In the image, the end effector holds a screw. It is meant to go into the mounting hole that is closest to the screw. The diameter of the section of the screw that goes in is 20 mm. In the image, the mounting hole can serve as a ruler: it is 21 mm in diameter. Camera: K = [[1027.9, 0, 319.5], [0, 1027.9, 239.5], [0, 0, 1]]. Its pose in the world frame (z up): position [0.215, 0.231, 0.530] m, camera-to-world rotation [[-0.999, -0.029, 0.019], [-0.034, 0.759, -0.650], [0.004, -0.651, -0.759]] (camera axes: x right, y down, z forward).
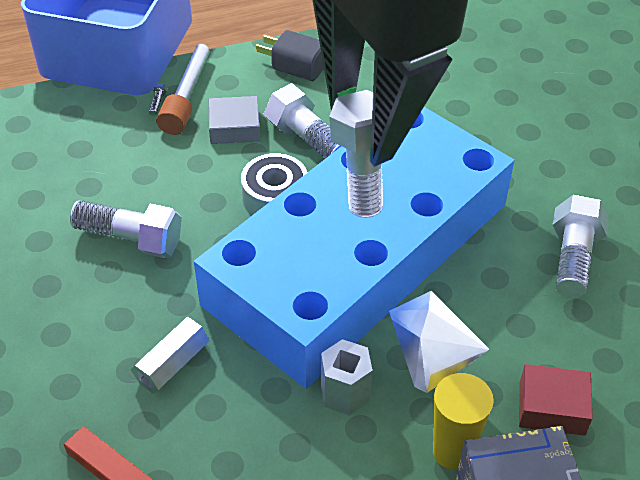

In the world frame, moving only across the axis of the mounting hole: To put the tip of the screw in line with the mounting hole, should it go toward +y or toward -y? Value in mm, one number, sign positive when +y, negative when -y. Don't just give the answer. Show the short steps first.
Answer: Move to the right ≈ 4.6 mm, along [-1.00, 0.04, 0.00]
Move away from the viewer ≈ 7.0 mm, along [-0.04, -1.00, 0.00]
y: 4.6 × 0.04 + 7.0 × -1.0 = -6.8 mm
Answer: -6.8
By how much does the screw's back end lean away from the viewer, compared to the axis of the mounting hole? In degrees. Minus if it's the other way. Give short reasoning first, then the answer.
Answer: If it were straight, the screw would be seen about 42° from end-on
It's seen about 51° from end-on
Its back end leans 51 - 42 = 9° away from the viewer, so its leading end points toward the viewer
Answer: 9
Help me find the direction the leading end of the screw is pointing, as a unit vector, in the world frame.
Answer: [-0.08, 0.15, -0.99]
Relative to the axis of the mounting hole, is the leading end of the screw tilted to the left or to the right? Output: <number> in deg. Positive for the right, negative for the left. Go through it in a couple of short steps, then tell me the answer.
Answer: Leading end at (366, 207)
50 mm back along its center line: (362, 136)
If it were straight, that would be at (369, 145)
The difference has a component of 7.5 px to the left
At about 1.85 px/mm, that's 7.5 / 1.85 = 4.1 mm
Its back end leans asin(4.1 / 50) = 5° that way, so its leading end points to the right
Answer: 5
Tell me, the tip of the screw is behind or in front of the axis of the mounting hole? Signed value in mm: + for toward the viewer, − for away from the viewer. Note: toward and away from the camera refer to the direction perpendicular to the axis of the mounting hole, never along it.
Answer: 7.0
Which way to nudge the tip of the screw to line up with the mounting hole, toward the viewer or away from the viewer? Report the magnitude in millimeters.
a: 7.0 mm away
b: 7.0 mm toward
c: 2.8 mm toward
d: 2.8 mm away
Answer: a
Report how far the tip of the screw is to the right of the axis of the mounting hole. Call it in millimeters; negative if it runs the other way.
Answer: -4.6
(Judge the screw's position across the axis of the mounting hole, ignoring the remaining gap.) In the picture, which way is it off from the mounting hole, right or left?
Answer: left
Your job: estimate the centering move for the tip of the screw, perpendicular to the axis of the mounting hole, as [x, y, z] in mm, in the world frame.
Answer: [-4.9, -6.8, 0.0]
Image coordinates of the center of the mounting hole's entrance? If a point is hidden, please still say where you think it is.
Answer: (371, 252)
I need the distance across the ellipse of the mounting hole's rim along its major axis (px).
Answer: 34
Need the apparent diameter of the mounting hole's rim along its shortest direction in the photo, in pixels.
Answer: 26
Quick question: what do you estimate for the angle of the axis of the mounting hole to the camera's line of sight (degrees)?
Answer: 40
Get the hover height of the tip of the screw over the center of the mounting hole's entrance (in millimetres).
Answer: 48.4
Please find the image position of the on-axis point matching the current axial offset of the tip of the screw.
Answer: (374, 199)
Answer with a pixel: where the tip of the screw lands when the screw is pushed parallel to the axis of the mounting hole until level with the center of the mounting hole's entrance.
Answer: (363, 261)
